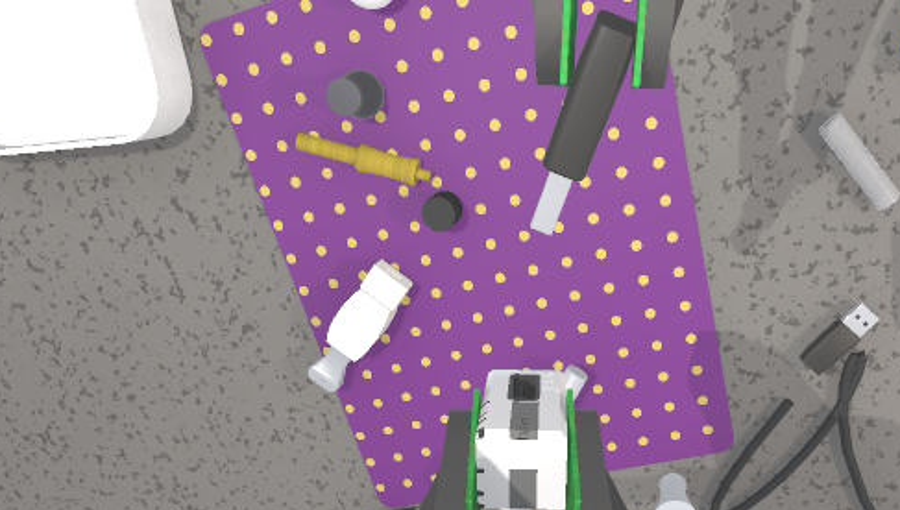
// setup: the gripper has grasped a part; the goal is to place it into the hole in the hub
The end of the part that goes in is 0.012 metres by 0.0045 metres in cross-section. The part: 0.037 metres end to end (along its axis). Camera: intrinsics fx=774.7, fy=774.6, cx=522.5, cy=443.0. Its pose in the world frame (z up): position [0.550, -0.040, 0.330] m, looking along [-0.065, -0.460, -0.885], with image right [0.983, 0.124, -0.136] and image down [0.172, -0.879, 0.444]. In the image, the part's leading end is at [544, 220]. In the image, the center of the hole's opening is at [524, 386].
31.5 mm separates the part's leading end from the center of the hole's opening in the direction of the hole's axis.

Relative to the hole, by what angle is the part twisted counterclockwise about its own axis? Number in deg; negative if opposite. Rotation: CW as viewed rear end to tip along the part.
-5
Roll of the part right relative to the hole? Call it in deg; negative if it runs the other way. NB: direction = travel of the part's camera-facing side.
-5
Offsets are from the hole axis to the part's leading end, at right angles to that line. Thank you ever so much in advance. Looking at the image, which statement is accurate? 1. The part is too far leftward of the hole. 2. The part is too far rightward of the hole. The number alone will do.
2
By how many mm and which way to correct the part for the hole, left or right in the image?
3.5 mm left
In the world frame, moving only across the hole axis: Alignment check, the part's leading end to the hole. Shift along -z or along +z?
+z
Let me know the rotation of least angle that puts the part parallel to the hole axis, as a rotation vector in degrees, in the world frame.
[-11, -1, 20]
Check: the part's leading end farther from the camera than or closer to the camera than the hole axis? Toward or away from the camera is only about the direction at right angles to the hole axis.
farther
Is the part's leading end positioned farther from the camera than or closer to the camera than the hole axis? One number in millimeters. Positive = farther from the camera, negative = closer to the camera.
10.5
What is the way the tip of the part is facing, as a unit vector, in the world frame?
[-0.23, -0.95, -0.19]
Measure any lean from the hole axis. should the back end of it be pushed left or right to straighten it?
left
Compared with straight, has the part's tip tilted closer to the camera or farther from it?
Farther from the camera.
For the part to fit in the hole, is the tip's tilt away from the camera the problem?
Yes
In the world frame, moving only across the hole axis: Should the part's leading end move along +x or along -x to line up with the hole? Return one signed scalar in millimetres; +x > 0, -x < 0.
-2.2
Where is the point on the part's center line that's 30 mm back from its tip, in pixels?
[601, 67]
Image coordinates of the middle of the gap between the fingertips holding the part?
[600, 87]
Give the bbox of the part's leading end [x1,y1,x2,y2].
[529, 204, 558, 236]
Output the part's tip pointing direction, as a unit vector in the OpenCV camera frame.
[-0.32, 0.71, 0.63]
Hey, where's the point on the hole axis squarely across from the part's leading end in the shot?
[525, 231]
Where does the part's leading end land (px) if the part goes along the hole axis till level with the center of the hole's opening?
[541, 368]
